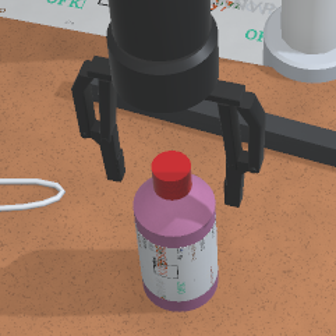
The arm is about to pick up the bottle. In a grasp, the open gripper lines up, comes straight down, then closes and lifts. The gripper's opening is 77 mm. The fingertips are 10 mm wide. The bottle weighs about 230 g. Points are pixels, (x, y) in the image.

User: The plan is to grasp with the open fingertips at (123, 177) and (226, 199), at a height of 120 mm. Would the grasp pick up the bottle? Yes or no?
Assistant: Yes
